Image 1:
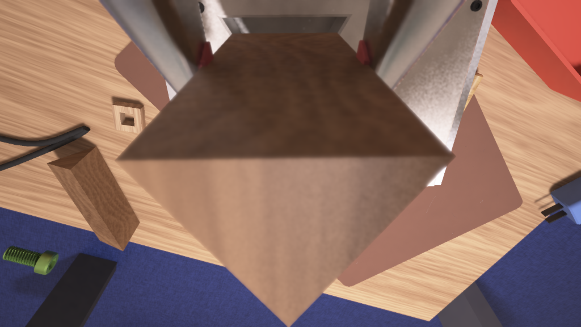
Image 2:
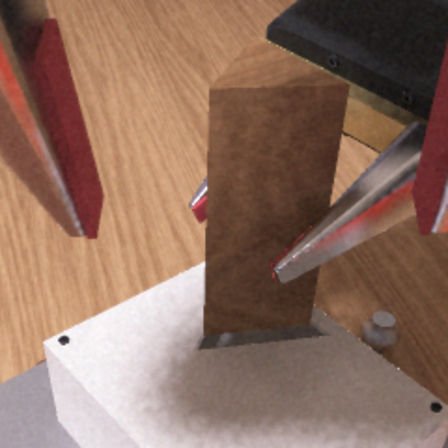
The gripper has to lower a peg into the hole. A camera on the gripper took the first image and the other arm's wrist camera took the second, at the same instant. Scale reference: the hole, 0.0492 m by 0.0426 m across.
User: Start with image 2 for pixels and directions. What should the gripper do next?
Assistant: It's lined up and straight, so push it straight in.
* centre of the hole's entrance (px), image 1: (285, 55)
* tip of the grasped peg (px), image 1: (285, 64)
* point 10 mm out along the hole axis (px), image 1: (285, 61)
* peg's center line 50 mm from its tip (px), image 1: (285, 110)
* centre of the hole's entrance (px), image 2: (254, 314)
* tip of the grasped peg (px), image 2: (251, 308)
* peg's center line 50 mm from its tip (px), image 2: (260, 198)
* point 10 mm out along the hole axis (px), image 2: (256, 295)
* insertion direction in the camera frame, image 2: [-0.08, 0.74, 0.67]
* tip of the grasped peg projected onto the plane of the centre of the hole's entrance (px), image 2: (250, 317)
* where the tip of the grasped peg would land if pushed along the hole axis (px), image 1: (285, 61)

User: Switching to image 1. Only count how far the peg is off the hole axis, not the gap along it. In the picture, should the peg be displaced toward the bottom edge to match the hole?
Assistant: No

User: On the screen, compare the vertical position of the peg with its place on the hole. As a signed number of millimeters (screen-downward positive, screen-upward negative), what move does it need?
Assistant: -2.4 mm
